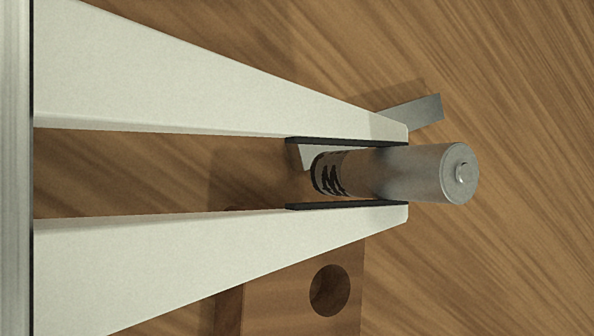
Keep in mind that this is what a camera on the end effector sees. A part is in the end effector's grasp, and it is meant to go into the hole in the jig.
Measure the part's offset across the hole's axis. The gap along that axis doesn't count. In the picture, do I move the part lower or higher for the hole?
Move it lower in the picture.
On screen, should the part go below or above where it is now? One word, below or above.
below
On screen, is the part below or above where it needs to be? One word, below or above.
above
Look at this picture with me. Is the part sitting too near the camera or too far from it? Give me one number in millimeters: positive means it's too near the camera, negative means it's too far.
+10 mm
